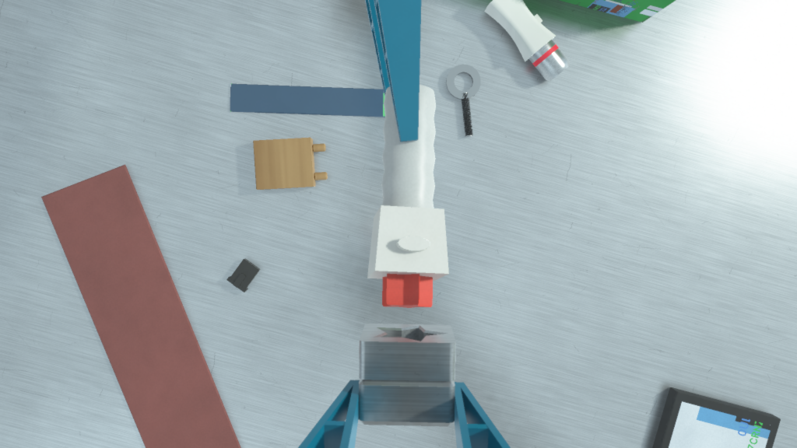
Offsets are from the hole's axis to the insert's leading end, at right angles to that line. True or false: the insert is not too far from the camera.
False
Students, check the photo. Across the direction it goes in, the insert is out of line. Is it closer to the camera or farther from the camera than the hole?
Farther
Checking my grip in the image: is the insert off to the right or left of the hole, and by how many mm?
Left, 0.7 mm
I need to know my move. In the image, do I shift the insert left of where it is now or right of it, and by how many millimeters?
Right of it, 0.7 mm
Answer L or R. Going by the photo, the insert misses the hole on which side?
L
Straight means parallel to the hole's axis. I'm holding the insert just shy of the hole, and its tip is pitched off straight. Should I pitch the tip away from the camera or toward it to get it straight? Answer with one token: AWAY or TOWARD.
AWAY
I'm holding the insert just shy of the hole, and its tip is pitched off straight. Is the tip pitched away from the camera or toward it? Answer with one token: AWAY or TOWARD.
TOWARD
